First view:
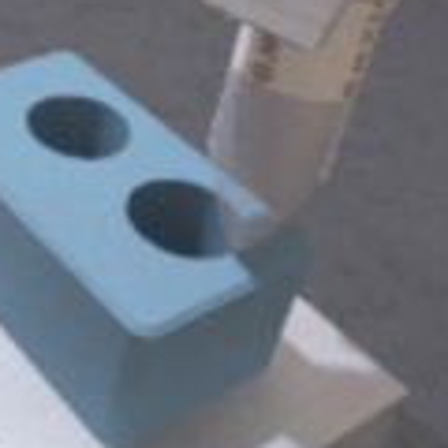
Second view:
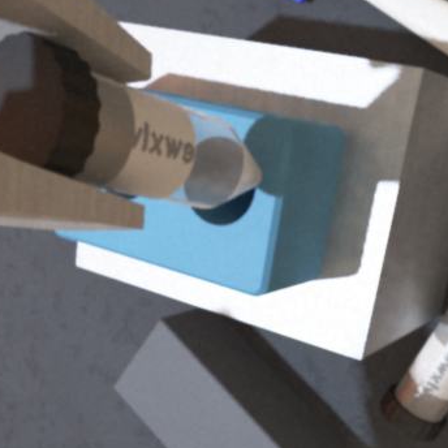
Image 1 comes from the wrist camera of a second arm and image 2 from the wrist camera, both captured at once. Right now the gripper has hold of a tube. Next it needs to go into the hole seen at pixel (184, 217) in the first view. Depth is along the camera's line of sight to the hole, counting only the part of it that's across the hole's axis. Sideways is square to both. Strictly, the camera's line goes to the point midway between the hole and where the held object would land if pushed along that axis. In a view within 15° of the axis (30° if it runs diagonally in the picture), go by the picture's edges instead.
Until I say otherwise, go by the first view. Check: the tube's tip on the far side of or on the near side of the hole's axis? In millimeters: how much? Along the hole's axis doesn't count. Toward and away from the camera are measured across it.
near side, 2.6 mm
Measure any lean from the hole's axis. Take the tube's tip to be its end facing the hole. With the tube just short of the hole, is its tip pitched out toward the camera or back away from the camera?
Out toward the camera
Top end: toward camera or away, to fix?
toward
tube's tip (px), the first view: (239, 242)
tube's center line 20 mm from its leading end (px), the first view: (273, 136)
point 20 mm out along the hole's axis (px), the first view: (211, 124)
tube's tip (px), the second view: (253, 176)
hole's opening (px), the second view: (218, 181)
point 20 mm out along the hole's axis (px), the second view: (164, 183)
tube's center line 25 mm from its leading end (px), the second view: (179, 155)
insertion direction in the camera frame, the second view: [0.47, -0.21, 0.86]
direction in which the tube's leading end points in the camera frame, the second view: [0.53, -0.04, 0.85]
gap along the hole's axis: 0.9 mm
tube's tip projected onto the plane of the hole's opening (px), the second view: (255, 176)
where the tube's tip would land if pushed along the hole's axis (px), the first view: (238, 246)
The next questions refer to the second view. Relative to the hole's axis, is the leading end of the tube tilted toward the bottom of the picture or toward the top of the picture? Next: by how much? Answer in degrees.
down, 9°
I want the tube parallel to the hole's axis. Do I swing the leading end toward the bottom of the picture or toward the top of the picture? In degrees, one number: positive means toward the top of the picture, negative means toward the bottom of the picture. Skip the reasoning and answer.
9
